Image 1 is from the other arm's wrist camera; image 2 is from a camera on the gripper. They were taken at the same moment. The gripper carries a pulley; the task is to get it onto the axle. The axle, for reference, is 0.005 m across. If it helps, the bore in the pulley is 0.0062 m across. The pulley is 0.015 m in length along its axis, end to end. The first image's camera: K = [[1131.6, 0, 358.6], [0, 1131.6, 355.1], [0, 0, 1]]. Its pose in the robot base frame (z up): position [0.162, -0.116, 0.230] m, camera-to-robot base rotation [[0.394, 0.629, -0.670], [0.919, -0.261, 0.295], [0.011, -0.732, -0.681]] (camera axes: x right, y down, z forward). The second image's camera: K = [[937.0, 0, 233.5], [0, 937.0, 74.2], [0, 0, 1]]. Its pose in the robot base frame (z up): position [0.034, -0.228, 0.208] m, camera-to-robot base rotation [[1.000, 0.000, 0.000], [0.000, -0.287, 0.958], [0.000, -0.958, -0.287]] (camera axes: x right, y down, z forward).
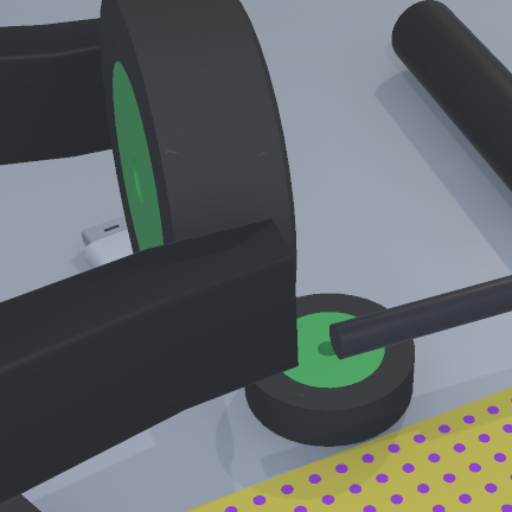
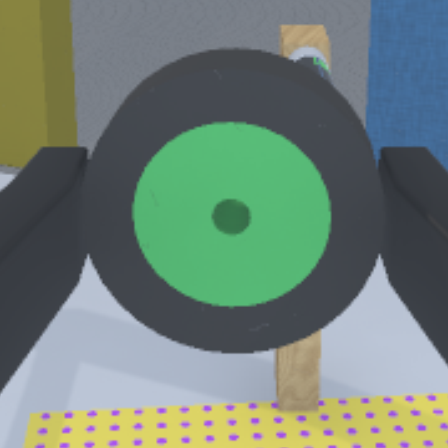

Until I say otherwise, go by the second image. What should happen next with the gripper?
Tilt the pulley's tail end 3° right and 3° away from the camera, pivoting on its leading end. Move the pulley 19.4 mm right and 19.4 mm away from the camera. Then slide it straight on.
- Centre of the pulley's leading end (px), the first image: (245, 164)
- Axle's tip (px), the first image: (336, 341)
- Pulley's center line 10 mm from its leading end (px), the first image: (174, 175)
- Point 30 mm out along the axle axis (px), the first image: (120, 402)
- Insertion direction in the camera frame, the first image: [0.92, -0.26, 0.29]
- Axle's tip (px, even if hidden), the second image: (357, 254)
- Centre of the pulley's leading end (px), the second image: (236, 182)
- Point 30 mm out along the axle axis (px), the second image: (381, 347)
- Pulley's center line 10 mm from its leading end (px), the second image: (233, 204)
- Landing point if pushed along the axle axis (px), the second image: (236, 173)
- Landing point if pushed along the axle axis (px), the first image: (275, 157)
